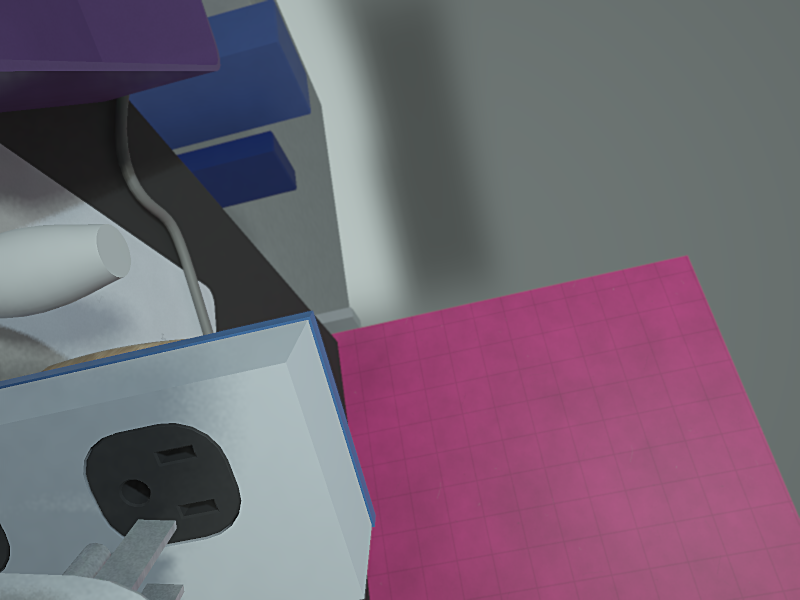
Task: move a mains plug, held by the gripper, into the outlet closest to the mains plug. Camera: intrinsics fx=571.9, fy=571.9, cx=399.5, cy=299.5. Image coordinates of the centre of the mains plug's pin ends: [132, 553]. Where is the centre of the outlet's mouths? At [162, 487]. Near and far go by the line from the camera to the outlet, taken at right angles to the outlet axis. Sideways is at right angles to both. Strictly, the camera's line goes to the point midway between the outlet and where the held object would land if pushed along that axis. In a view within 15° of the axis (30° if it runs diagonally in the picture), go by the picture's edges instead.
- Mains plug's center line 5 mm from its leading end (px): [117, 575]
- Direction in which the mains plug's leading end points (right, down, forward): [0.04, -0.27, 0.96]
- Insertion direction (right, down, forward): [0.02, -0.31, 0.95]
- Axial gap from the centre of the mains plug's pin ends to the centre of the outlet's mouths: 0.0177 m
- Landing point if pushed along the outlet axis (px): [174, 488]
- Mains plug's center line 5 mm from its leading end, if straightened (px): [118, 576]
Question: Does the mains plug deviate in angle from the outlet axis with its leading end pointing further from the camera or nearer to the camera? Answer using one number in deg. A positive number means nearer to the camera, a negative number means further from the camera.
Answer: -1
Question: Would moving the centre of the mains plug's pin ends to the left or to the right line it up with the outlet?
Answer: Left
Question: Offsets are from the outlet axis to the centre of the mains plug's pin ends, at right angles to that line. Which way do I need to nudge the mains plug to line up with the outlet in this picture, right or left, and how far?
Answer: Left, 2.1 mm
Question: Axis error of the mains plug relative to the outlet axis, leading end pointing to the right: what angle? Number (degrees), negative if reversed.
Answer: 2
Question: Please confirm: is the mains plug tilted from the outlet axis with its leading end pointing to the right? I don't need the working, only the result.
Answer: Yes
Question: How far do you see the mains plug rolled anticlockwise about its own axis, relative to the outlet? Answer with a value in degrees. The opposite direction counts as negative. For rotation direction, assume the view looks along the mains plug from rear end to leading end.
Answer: -14
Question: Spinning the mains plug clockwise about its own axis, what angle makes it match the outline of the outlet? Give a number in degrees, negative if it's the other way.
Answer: -14
